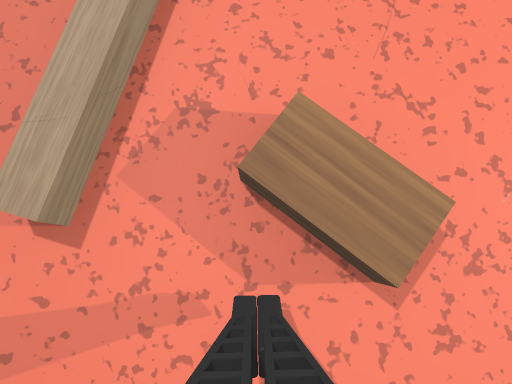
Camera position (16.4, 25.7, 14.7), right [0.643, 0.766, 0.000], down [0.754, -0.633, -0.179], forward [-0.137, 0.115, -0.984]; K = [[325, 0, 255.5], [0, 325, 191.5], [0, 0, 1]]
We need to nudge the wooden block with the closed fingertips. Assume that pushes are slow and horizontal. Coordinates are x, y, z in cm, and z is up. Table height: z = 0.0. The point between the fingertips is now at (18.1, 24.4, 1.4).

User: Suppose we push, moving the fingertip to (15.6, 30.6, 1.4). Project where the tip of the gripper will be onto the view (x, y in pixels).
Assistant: (332, 161)

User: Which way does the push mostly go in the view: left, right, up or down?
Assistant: up

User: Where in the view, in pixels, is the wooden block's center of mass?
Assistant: (337, 190)

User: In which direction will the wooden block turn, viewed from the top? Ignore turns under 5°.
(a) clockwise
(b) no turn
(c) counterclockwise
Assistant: a

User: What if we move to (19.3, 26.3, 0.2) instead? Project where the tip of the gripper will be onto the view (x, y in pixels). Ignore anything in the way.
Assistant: (309, 294)

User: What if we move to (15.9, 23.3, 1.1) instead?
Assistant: (202, 280)
